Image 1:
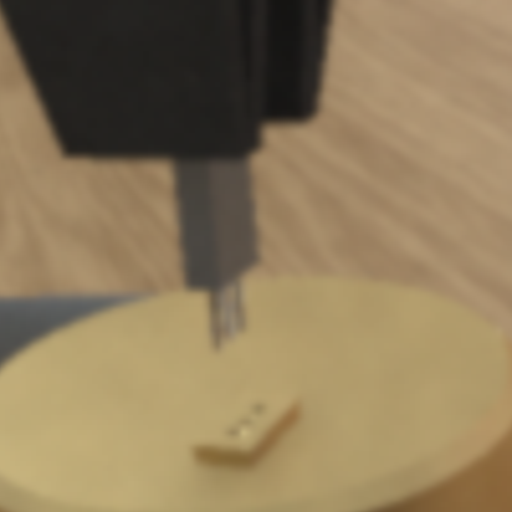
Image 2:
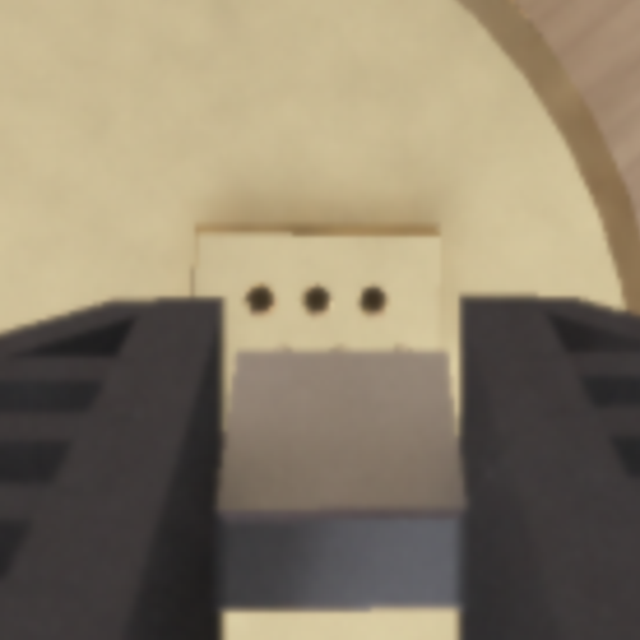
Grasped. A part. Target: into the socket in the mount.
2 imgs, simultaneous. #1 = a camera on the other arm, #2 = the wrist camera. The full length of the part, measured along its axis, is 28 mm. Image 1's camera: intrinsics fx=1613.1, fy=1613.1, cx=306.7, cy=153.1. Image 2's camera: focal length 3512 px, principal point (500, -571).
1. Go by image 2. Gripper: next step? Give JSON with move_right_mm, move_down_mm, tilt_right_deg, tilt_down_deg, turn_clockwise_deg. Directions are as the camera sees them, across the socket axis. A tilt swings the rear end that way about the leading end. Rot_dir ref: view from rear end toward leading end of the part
{"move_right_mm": -0.6, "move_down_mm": -0.4, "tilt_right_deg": 4, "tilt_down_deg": 0, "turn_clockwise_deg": 2}
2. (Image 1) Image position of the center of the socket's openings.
(246, 420)
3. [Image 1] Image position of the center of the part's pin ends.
(230, 339)
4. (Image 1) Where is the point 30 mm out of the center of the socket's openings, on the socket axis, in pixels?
(207, 109)
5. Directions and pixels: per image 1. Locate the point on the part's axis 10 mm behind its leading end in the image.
(219, 233)
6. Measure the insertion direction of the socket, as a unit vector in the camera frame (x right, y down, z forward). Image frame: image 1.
[0.10, 0.95, 0.28]
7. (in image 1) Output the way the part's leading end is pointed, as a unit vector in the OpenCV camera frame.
[0.09, 0.97, 0.22]
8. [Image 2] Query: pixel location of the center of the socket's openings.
(317, 301)
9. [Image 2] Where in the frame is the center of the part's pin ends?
(341, 355)
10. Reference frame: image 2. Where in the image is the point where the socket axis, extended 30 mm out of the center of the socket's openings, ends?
(365, 495)
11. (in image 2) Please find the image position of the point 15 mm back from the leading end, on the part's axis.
(341, 456)
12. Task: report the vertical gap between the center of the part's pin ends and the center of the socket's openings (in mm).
8.4 mm
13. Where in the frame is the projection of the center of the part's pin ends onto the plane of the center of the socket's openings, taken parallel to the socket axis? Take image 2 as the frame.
(329, 308)
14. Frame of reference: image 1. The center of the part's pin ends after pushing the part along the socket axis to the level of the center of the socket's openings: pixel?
(240, 422)
